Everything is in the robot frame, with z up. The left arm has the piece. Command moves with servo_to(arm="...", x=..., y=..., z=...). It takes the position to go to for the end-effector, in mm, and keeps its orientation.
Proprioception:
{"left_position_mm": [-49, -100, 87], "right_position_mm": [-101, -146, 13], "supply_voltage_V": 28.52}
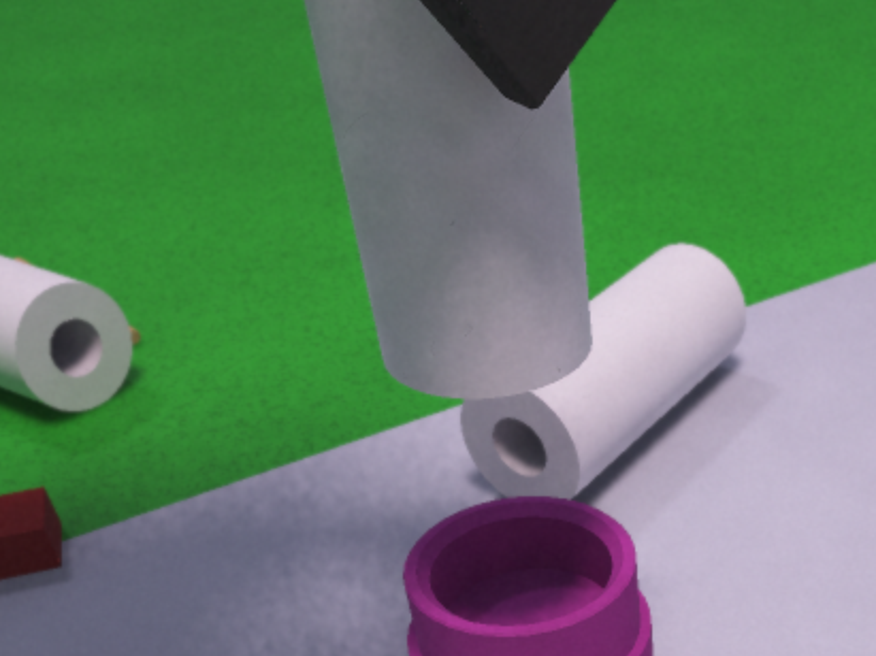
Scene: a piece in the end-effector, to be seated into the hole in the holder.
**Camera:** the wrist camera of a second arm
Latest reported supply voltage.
28.52 V
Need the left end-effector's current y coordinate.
-100 mm
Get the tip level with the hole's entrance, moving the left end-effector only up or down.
servo_to(arm="left", x=-49, y=-100, z=47)
